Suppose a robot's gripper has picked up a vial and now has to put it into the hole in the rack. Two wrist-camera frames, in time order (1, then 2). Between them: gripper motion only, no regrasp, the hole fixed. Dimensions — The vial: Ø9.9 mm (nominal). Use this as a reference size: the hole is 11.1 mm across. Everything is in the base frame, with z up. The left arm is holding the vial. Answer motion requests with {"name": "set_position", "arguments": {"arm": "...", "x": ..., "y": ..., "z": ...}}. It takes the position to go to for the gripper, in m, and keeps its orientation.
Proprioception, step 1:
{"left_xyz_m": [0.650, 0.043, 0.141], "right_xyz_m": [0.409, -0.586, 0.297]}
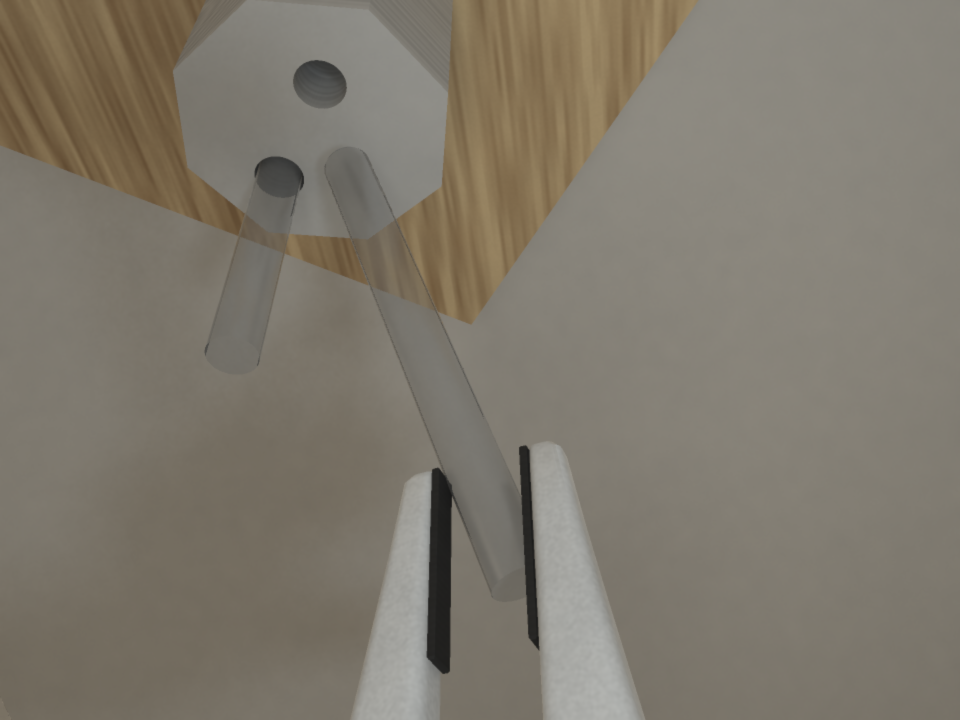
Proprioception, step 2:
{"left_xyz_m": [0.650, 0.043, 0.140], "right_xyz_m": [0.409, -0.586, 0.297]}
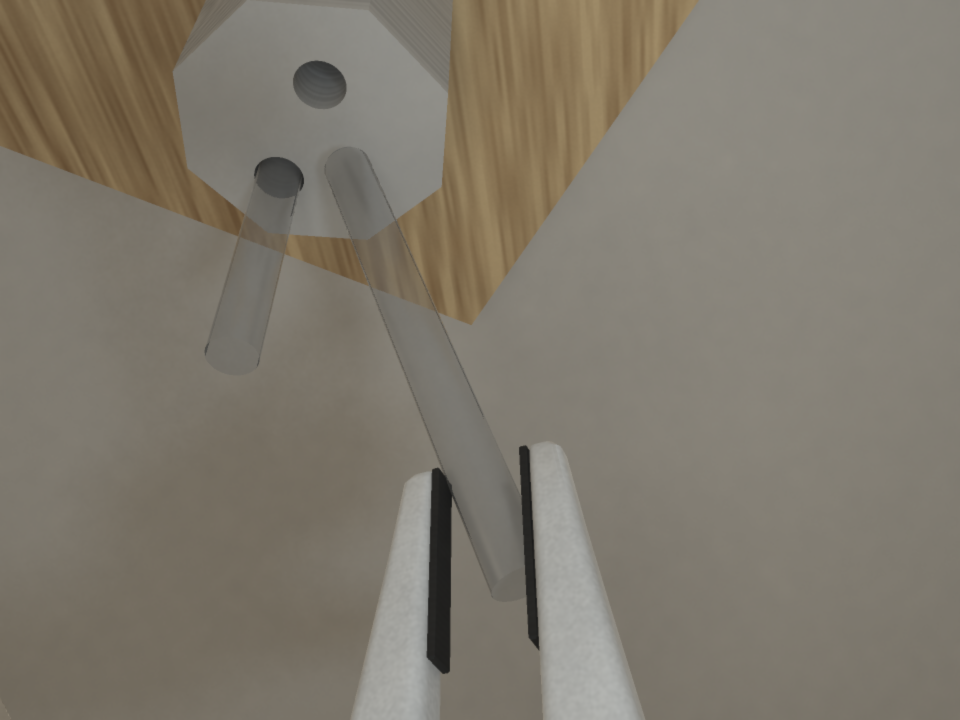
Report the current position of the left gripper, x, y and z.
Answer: [0.650, 0.043, 0.140]
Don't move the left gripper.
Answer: {"name": "set_position", "arguments": {"arm": "left", "x": 0.650, "y": 0.043, "z": 0.140}}
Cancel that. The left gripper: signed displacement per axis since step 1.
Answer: [0.000, 0.000, -0.001]
